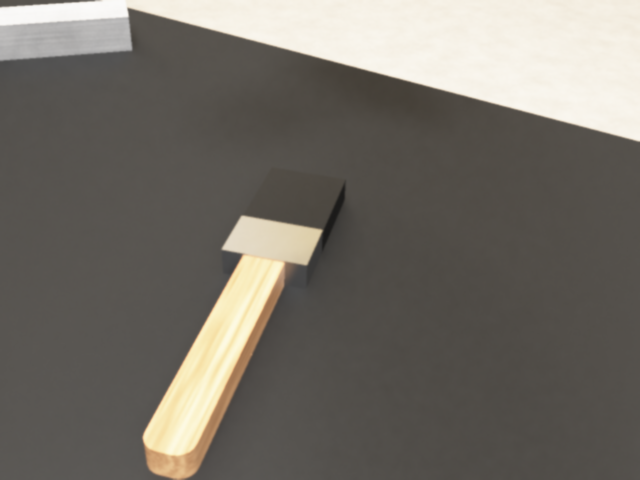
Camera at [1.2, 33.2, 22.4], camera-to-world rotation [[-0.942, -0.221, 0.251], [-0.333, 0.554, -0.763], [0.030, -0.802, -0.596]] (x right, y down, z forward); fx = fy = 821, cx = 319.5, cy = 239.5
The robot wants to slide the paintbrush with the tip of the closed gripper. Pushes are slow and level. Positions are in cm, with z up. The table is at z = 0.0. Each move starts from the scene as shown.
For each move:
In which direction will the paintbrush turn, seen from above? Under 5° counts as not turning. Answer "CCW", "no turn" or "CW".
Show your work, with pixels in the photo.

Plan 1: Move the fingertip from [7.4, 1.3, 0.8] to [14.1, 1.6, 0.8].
Center of mass: [261, 274]
Path: [407, 203] to [274, 178]
Looking along the push, its line passes 7.0 cm right of the center of mass.
Pushing on the right turns it counterclockwise.
Answer: CCW

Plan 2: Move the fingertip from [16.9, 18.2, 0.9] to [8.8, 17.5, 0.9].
Center of mass: [261, 274]
Path: [18, 401] to [242, 453]
Looking along the push, its line passes 9.3 cm right of the center of mass.
Pushing on the right turns it counterclockwise.
Answer: CCW

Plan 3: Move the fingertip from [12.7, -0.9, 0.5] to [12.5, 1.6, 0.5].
Center of mass: [261, 274]
Path: [317, 163] to [304, 190]
Looking along the push, its line passes 0.1 cm right of the center of mass.
That leaves almost no lever to turn it.
Answer: no turn
